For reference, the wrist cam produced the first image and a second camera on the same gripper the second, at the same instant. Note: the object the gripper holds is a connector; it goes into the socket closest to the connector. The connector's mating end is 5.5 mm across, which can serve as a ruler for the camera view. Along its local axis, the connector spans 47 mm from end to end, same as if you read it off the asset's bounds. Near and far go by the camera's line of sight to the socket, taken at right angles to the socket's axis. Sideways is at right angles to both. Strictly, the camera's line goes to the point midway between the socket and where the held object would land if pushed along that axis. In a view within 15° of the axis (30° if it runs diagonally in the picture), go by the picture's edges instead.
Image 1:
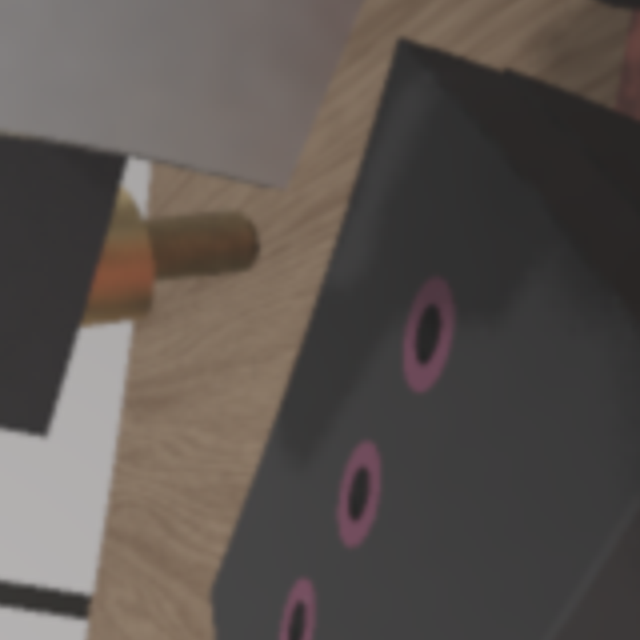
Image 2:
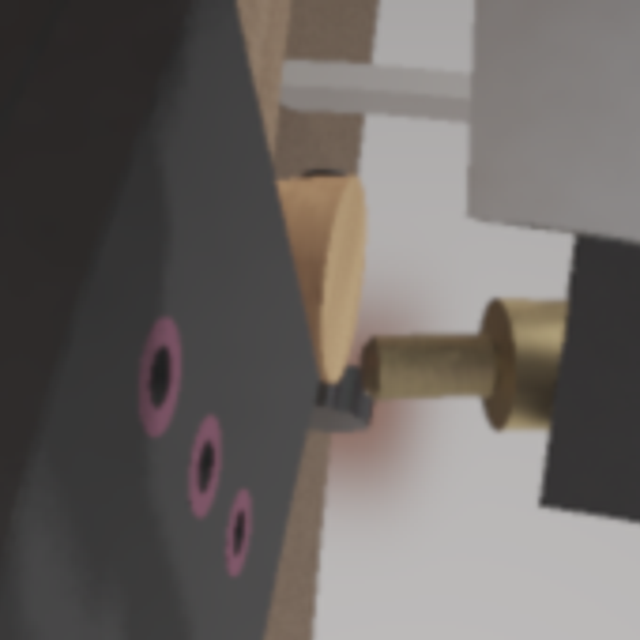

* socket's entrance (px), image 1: (428,334)
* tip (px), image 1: (249,240)
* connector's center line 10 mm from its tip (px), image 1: (140,251)
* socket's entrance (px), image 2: (160,377)
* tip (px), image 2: (363,368)
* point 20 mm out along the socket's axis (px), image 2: (385,396)
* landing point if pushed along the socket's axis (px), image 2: (147,351)
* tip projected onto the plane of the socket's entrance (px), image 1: (445,292)

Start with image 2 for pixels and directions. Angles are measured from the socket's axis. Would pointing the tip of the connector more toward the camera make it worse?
Yes

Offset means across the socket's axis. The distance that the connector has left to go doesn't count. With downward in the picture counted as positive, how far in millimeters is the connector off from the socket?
-2.2 mm

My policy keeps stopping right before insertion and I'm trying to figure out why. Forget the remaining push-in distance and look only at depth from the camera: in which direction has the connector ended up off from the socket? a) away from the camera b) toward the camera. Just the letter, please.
b

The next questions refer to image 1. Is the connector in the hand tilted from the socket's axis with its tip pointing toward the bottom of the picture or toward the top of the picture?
up

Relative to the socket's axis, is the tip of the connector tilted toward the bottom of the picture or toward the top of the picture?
up
